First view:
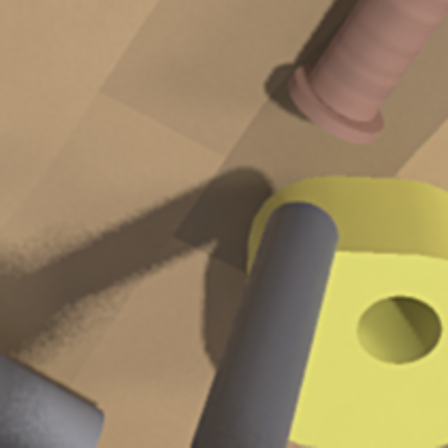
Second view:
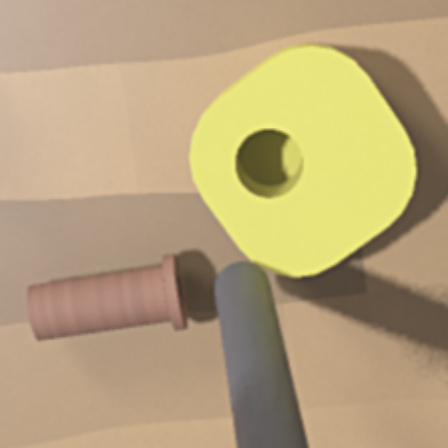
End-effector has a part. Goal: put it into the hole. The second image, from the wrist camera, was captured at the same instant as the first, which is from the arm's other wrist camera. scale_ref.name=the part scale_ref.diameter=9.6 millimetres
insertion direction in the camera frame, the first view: [0.06, -0.39, 0.92]
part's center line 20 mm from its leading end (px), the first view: x=274, y=325
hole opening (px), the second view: x=269, y=163
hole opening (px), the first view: x=399, y=330
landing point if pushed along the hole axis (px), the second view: x=242, y=286
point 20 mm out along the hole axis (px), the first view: x=417, y=437
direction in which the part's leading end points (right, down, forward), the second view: [-0.10, -0.50, 0.86]
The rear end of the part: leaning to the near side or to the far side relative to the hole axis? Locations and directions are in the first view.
near side
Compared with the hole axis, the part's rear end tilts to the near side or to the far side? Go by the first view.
near side
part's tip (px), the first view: x=302, y=233
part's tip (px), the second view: x=242, y=287
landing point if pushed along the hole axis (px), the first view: x=301, y=227
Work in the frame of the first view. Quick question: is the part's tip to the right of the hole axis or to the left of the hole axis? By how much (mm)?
11 mm left
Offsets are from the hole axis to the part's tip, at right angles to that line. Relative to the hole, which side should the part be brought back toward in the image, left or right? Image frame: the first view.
Right
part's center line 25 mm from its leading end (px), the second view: x=254, y=350
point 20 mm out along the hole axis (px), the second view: x=267, y=180
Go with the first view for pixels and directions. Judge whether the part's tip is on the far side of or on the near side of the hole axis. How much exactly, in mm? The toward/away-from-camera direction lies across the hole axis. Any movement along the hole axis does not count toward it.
18 mm to the near side
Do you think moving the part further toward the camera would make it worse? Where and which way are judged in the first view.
Yes
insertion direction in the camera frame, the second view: [0.01, -0.34, 0.94]
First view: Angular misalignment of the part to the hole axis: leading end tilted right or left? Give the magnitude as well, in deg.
11° right
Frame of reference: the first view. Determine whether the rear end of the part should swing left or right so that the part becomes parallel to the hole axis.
right
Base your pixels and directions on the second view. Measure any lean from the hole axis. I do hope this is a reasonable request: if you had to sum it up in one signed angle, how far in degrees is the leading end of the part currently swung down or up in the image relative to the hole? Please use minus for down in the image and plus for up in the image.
+10°
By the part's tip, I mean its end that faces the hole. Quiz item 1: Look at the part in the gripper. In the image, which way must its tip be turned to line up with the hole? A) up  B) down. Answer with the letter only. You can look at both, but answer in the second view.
B
